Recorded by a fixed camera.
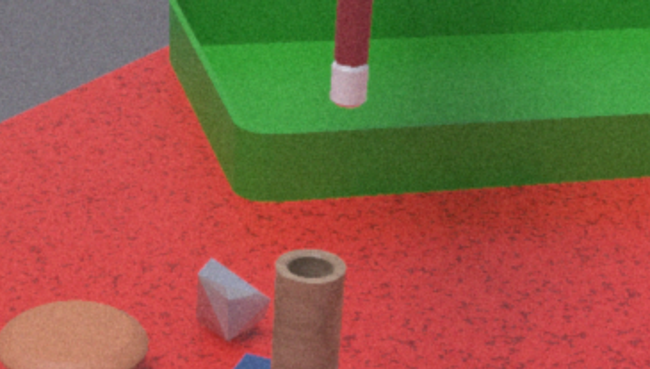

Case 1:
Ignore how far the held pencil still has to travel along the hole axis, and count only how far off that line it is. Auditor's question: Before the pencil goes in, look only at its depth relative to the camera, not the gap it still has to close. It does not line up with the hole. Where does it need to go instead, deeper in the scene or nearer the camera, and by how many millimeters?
Nearer the camera, 7 mm
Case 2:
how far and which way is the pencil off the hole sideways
6 mm right
